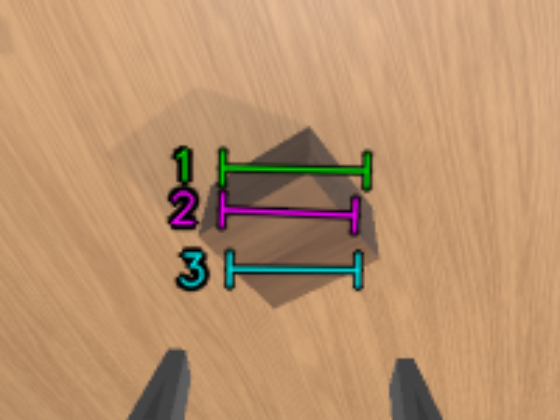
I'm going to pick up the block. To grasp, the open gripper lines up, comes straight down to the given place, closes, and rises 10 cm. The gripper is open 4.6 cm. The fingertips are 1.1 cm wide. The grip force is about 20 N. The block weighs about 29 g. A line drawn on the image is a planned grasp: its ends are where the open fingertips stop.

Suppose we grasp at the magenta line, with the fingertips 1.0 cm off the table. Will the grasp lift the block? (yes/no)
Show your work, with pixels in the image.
Open fingertips: (222, 209) and (354, 215)
Way in: a finger hits the block at (368, 262).
Answer: no
